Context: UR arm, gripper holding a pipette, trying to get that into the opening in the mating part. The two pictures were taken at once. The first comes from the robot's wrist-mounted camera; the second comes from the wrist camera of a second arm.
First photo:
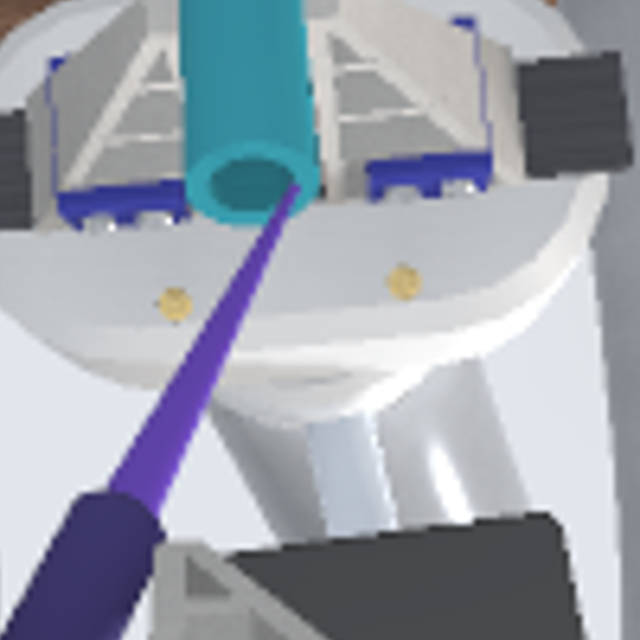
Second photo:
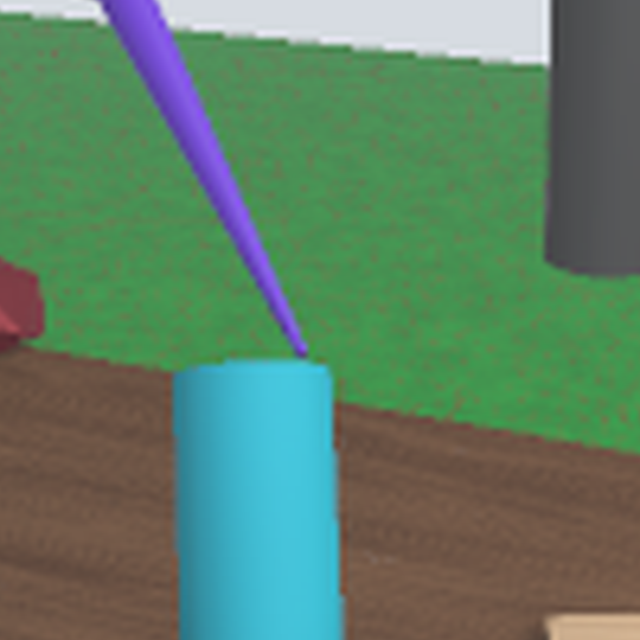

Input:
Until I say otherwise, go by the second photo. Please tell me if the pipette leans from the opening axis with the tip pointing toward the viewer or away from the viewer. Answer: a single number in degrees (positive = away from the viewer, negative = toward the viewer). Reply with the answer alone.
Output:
-10.1
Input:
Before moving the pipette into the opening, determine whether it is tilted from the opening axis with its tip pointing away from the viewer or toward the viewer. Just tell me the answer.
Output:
toward
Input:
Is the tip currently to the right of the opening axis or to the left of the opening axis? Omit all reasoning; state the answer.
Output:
right
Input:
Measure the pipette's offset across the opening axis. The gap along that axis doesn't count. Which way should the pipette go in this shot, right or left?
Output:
It should go left.
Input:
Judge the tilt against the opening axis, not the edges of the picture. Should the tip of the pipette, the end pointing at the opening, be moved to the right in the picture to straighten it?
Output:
No
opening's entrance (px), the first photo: [251, 185]
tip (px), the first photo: [295, 186]
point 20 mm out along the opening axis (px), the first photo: [261, 350]
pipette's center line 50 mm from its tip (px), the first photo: [86, 589]
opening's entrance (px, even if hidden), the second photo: [252, 374]
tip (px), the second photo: [302, 354]
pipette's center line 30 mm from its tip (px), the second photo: [167, 80]
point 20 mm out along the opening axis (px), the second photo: [244, 154]
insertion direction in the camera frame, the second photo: [0.06, 0.98, -0.19]
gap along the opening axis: 1.7 mm
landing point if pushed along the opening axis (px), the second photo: [303, 374]
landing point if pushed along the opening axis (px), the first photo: [294, 173]
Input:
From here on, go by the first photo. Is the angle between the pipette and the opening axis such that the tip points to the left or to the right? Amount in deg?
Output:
right, 23.3 degrees
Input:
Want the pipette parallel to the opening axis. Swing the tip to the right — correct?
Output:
no
